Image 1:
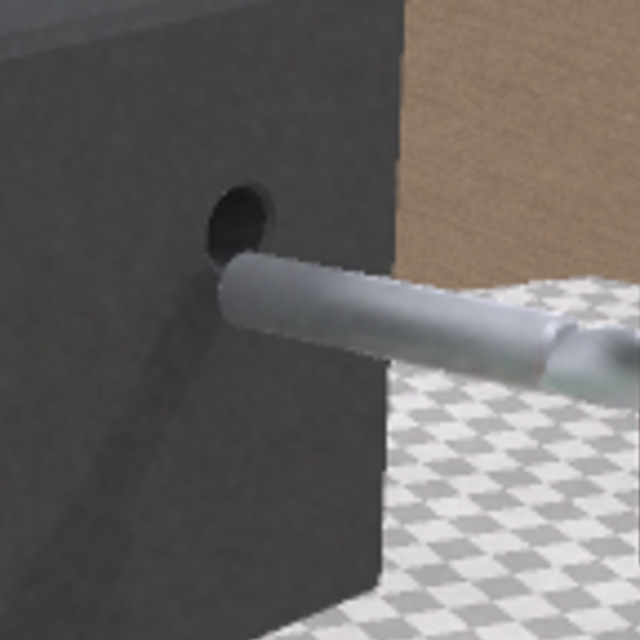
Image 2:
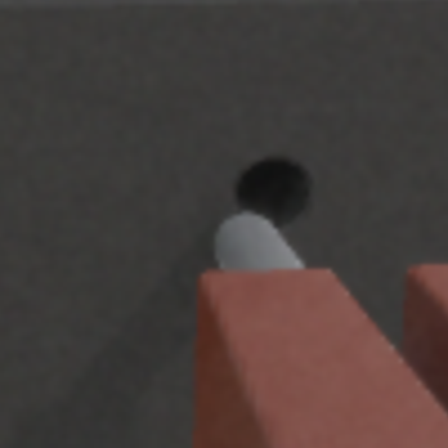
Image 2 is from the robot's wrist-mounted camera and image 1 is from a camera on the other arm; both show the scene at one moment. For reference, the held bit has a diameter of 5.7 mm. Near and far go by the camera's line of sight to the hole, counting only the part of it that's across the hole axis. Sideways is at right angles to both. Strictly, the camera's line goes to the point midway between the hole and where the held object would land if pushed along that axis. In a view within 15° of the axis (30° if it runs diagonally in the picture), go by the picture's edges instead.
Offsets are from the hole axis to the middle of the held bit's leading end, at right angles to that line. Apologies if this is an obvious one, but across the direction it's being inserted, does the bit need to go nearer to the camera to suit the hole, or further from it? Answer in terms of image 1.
further
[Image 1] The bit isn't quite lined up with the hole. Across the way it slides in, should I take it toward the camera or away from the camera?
away
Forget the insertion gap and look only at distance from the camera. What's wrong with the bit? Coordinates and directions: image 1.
Too close to the camera.
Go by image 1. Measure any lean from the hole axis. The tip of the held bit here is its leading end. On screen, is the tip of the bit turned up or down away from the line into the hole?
down
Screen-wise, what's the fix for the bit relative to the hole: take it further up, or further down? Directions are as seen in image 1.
Take it further up on the screen.
